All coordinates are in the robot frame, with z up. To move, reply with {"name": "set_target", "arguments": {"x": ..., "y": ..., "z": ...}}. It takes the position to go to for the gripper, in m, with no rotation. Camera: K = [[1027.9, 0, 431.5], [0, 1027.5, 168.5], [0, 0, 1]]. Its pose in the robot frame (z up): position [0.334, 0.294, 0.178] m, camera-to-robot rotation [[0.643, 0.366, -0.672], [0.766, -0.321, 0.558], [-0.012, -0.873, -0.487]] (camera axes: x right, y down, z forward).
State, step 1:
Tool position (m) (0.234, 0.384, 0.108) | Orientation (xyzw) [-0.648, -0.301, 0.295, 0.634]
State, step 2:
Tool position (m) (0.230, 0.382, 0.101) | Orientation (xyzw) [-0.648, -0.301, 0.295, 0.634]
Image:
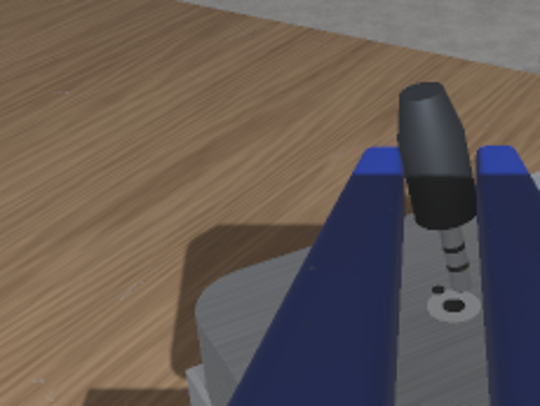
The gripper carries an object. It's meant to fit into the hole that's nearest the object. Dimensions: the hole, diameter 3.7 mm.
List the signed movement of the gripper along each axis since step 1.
(-0.004, -0.002, -0.007)

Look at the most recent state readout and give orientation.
[-0.648, -0.301, 0.295, 0.634]

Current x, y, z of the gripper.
(0.230, 0.382, 0.101)

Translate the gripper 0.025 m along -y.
{"name": "set_target", "arguments": {"x": 0.230, "y": 0.357, "z": 0.101}}
